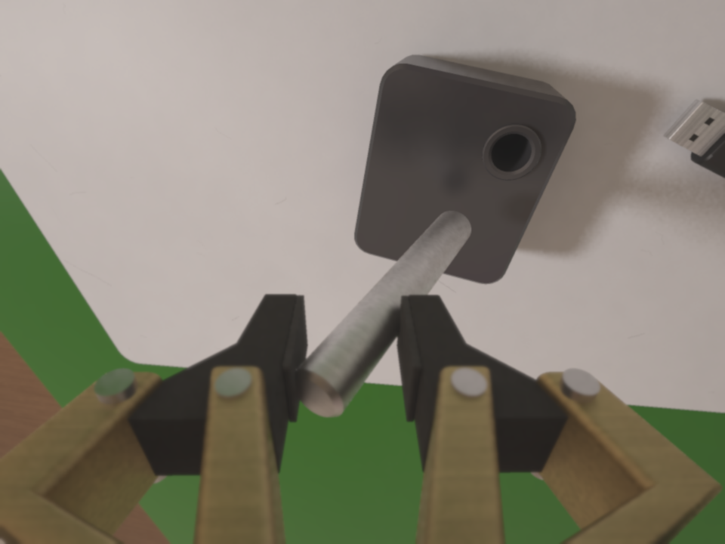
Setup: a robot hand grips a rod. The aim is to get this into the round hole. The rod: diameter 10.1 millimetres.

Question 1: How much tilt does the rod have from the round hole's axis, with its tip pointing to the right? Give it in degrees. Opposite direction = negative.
17

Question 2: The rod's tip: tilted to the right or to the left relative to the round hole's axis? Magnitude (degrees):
right, 17°

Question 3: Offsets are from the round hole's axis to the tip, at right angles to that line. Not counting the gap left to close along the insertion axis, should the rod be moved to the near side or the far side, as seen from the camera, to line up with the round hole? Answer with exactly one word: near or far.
near

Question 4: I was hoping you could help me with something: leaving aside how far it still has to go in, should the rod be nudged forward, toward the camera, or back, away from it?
forward

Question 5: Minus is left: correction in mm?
16.6 mm
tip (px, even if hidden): [454, 226]
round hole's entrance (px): [511, 154]
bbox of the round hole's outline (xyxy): [491, 134, 532, 172]
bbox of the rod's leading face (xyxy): [440, 212, 468, 239]
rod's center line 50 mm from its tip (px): [363, 337]
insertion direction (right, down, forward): [0.22, -0.54, 0.81]
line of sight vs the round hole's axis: 18°
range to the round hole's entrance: 12.1 cm
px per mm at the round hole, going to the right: 3.8
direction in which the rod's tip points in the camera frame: [0.51, -0.50, 0.70]
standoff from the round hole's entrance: 16.1 mm
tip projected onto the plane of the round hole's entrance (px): [456, 203]
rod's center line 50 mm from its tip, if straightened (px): [445, 355]
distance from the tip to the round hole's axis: 21.0 mm
